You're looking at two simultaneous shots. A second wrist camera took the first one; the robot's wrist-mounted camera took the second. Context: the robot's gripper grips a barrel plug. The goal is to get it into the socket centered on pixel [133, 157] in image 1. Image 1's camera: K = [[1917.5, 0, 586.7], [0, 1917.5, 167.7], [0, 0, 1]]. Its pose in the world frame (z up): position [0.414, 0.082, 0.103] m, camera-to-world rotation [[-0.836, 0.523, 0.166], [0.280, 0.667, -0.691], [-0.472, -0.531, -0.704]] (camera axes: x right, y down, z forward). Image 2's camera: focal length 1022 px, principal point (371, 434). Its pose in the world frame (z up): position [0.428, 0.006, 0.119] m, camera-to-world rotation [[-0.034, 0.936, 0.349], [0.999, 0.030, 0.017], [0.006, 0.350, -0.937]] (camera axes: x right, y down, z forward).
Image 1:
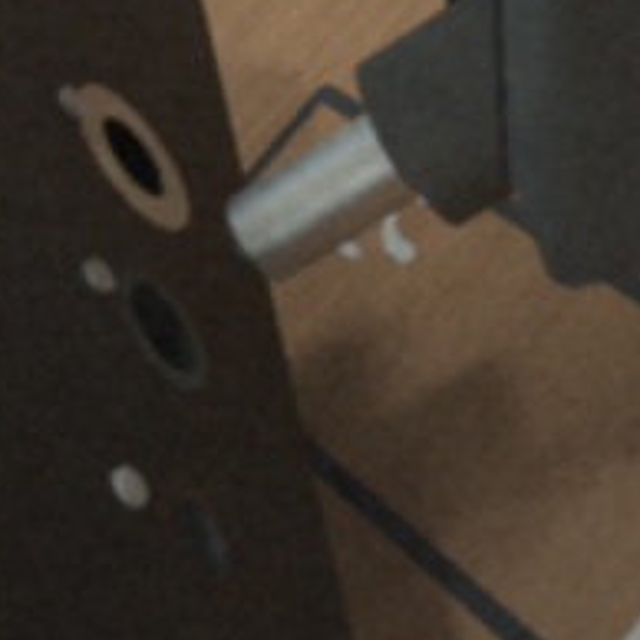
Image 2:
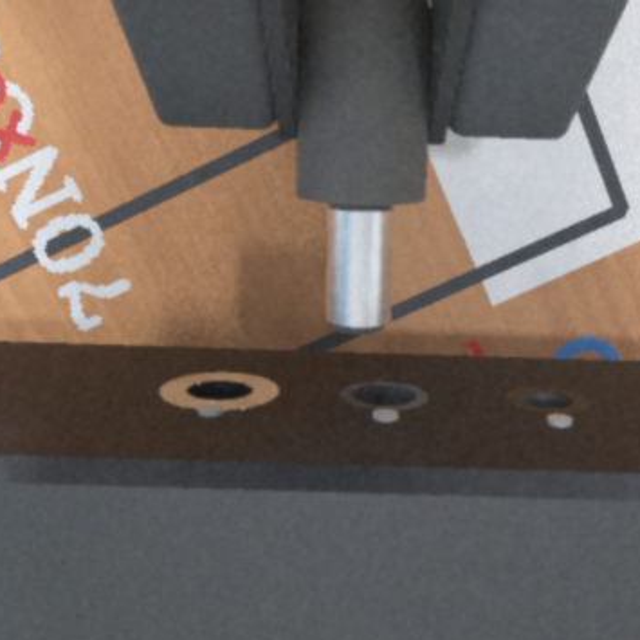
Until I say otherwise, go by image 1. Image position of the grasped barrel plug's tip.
(245, 247)
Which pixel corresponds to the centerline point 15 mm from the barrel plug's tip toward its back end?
(471, 106)
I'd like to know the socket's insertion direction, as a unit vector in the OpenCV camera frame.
[-0.84, 0.52, 0.17]
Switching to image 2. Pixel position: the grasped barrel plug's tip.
(358, 329)
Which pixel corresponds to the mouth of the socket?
(219, 390)
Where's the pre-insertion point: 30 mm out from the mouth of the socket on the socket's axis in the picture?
(212, 16)
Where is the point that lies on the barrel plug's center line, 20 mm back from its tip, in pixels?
(364, 80)
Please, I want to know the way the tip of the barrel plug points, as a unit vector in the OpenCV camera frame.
[-0.03, 0.94, 0.33]
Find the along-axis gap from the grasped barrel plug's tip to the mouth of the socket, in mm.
5.8 mm
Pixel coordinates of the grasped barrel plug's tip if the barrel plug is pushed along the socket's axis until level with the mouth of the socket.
(356, 393)
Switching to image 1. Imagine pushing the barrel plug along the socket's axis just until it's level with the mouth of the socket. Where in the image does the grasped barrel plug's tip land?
(162, 301)
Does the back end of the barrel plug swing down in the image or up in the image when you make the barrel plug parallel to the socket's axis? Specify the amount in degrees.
Up, 1 degree
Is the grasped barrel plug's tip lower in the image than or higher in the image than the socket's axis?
Lower
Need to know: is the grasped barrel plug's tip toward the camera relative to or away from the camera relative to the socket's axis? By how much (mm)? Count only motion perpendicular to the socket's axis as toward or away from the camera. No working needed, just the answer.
Toward, 8.8 mm
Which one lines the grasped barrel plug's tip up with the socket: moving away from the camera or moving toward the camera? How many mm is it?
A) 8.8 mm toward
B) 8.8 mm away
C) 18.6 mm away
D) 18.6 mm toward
B
